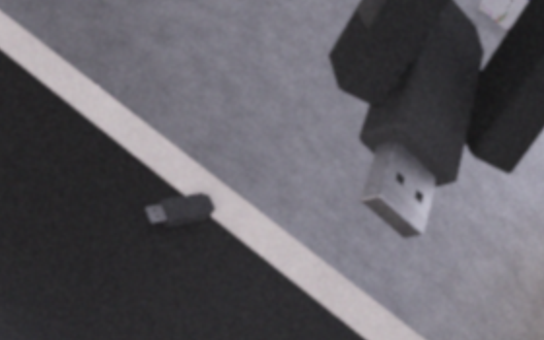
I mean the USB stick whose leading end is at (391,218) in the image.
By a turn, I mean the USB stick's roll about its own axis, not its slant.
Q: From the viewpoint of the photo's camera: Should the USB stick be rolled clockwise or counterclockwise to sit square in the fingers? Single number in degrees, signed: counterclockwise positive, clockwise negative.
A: 18
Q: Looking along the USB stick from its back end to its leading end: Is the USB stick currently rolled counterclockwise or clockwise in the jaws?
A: counterclockwise
